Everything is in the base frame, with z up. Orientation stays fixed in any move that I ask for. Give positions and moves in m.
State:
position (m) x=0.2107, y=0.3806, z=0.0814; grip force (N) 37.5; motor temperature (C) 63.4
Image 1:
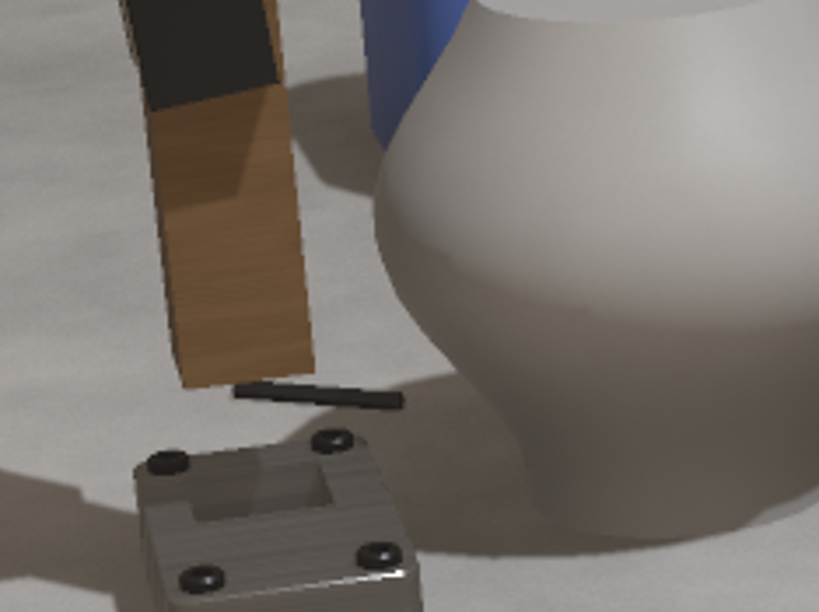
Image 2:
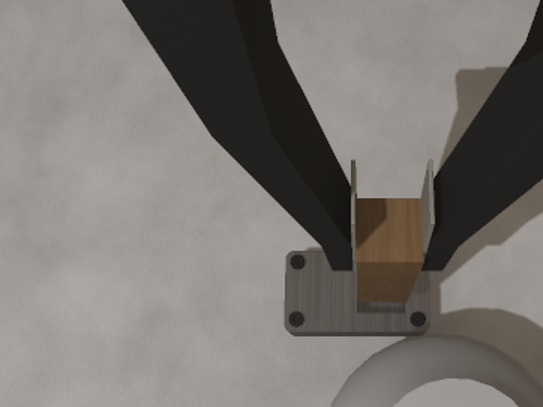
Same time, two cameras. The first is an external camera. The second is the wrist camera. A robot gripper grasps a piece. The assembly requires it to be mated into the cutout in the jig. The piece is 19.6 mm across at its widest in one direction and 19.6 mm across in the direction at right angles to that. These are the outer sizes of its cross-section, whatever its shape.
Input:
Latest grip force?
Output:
37.5 N
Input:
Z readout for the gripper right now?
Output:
0.0814 m
